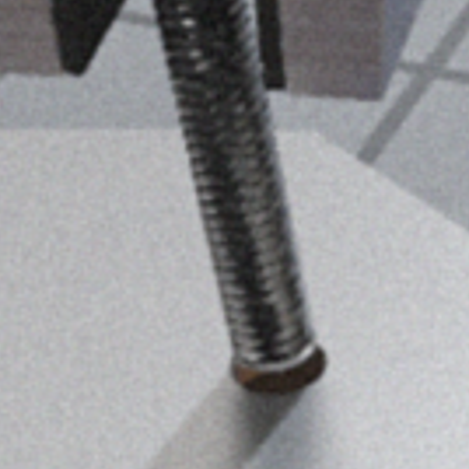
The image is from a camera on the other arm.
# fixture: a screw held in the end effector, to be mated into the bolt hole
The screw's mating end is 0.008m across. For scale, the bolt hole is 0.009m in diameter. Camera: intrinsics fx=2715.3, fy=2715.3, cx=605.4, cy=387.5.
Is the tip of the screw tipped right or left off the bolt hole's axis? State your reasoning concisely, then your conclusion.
Tip at [274, 346]
30 mm back along its center line: [213, 61]
If it were straight, that would be at [241, 63]
The difference has a component of 28.1 px left
At about 12.11 px/mm, that's 28.1 / 12.11 = 2.3 mm
Its top leans asin(2.3 / 30) = 4° that way, so its tip points right
Answer: Right

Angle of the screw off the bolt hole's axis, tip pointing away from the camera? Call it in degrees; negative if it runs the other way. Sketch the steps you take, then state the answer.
Tip at [274, 346]
30 mm back along its center line: [213, 61]
If it were straight, that would be at [241, 63]
The difference has a component of 5.4 px away from the camera
At about 6.39 px/mm, that's 5.4 / 6.39 = 0.8 mm
Its top leans asin(0.8 / 30) = 2° that way, so its tip points toward the camera
Answer: -2

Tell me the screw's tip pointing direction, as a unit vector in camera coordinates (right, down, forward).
[0.10, 0.78, 0.62]

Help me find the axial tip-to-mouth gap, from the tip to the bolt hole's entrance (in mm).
2.2 mm

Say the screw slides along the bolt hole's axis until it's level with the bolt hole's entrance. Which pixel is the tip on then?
[277, 365]

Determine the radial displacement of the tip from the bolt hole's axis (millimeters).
0.3 mm
